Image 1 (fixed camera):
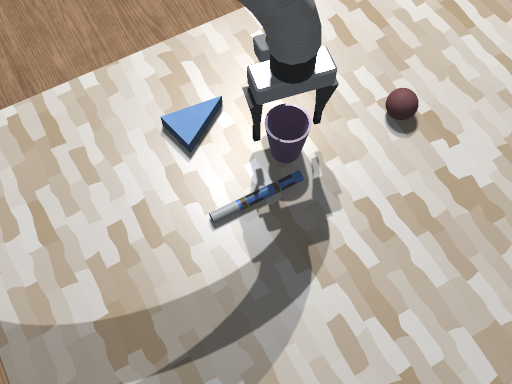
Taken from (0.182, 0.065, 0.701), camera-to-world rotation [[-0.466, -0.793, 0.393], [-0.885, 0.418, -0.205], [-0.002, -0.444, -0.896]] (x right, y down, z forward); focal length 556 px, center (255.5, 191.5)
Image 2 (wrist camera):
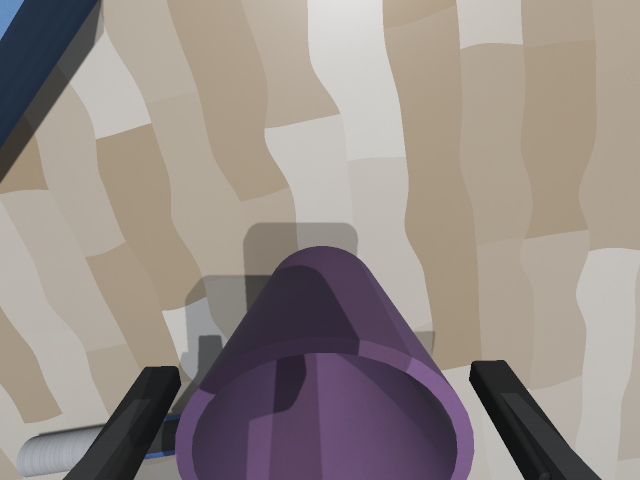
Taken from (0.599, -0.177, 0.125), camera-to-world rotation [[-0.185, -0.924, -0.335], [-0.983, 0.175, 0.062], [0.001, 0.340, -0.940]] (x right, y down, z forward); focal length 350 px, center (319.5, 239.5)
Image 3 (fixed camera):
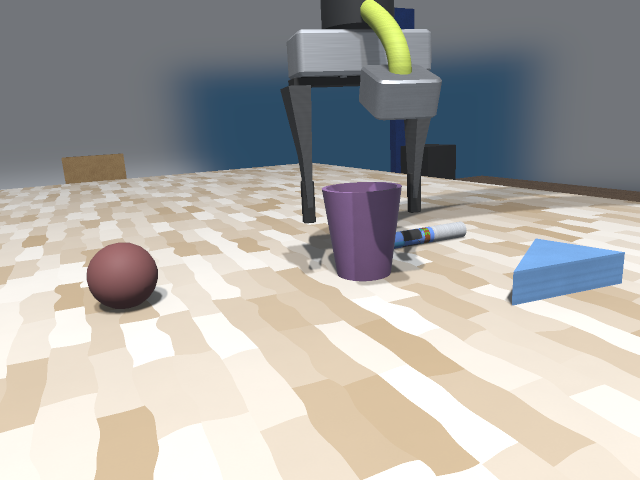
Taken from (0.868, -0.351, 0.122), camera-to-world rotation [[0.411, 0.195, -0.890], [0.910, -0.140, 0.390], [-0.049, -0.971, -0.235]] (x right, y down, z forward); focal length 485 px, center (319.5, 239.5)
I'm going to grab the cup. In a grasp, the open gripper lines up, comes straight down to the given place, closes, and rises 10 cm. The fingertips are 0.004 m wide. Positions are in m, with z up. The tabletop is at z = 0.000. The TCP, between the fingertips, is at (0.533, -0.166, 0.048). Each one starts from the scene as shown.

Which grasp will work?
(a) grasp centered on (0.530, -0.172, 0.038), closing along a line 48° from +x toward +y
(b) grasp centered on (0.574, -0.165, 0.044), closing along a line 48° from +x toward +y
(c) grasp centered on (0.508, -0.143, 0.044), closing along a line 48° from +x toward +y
(a)

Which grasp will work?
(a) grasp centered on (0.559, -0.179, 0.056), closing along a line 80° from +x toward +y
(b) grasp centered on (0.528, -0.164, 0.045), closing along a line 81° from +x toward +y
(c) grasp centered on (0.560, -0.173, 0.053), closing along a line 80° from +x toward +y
(b)

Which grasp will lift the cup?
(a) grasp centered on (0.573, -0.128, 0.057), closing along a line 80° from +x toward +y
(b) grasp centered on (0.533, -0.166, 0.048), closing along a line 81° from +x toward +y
(b)

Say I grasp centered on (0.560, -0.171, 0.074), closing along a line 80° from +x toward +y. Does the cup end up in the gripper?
No

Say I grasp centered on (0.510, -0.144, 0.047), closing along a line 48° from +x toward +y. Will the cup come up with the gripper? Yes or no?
No
